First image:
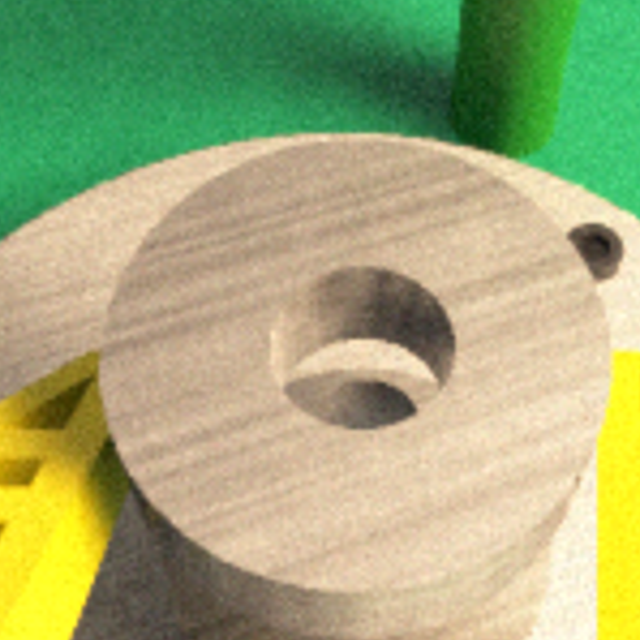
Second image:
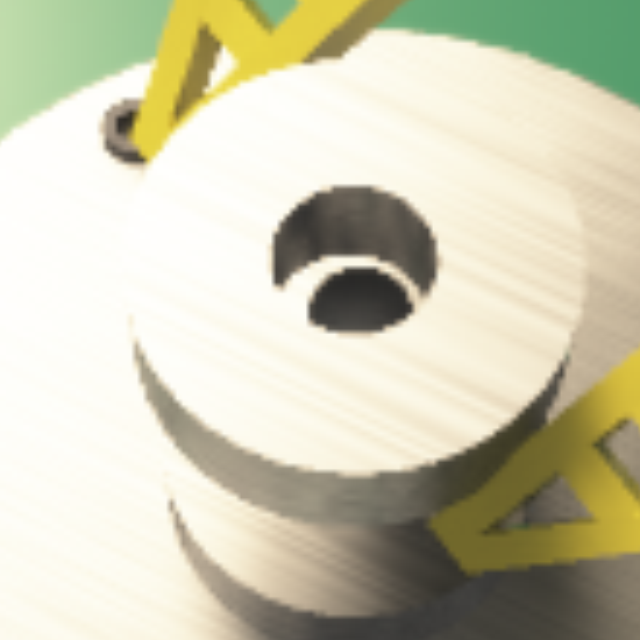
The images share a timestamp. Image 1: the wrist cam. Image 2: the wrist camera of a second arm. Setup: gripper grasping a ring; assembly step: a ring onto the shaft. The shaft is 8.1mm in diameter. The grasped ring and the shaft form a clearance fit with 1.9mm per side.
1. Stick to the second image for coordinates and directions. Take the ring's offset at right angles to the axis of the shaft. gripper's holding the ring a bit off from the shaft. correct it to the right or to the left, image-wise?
to the right

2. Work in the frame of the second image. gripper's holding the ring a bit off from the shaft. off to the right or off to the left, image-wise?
to the left

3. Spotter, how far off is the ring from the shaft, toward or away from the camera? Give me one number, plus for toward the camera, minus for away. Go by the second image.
+1.1 mm
